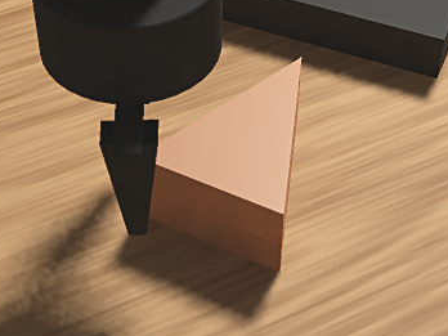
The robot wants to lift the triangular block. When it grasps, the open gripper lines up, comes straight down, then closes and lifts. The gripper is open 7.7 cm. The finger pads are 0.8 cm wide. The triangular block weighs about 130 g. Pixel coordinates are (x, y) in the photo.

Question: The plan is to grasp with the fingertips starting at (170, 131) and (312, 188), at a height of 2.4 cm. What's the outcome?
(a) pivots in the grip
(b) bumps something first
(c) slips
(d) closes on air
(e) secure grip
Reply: e
